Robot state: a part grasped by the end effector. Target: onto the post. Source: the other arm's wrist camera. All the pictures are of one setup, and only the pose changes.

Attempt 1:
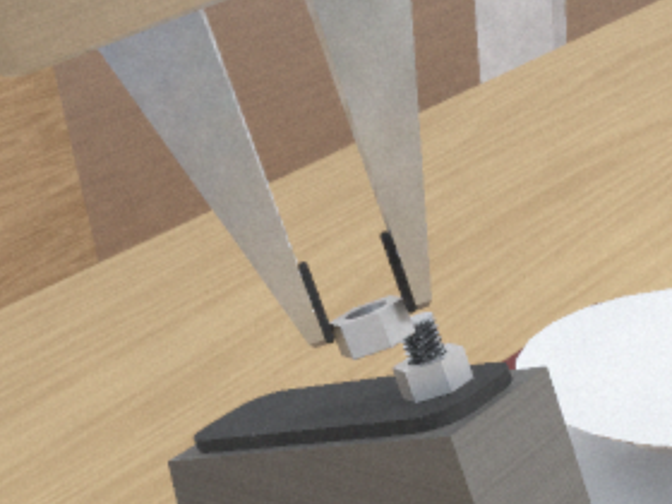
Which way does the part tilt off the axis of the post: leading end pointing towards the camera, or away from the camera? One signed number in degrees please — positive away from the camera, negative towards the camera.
0.0
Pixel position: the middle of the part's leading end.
(378, 344)
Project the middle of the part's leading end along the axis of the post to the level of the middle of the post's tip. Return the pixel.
(379, 346)
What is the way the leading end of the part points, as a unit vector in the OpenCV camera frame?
[0.36, 0.87, 0.34]
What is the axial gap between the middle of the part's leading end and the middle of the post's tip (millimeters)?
0 mm

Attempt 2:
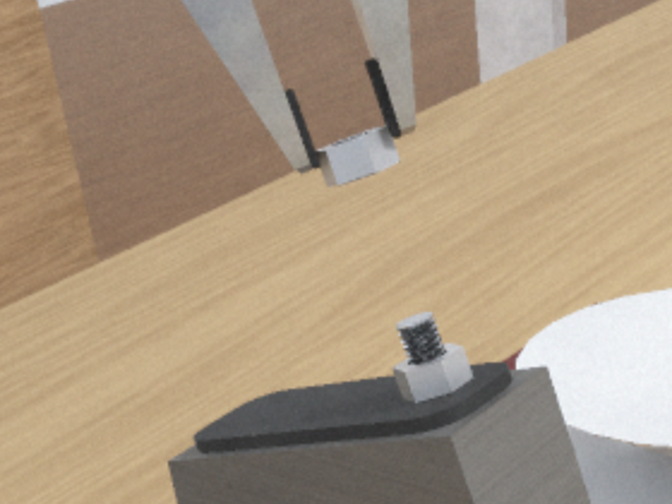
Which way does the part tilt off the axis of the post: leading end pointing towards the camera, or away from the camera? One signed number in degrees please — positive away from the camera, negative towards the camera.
0.0
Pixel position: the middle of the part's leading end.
(363, 174)
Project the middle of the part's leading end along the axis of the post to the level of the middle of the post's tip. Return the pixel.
(414, 319)
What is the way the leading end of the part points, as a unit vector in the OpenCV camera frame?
[0.33, 0.88, 0.34]
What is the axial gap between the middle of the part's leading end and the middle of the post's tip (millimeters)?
29 mm

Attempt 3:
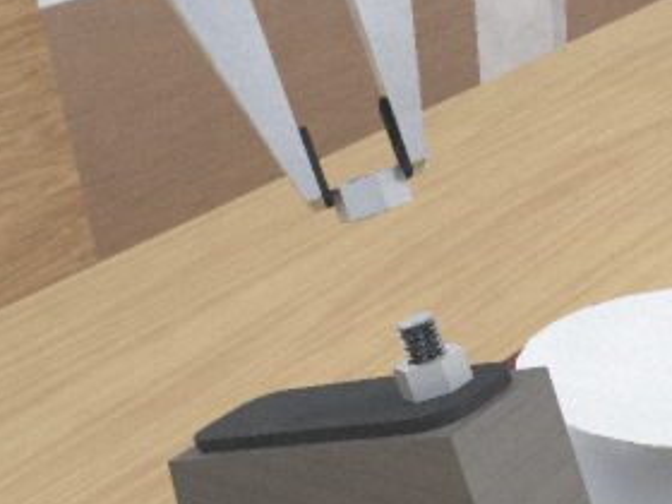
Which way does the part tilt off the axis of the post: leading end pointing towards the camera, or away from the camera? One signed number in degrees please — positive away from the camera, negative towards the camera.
-2.8
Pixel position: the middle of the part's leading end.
(376, 212)
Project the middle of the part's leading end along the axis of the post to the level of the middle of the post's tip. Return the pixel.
(413, 317)
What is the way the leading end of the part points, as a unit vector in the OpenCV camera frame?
[0.34, 0.90, 0.29]
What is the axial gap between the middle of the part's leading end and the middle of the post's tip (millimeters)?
21 mm
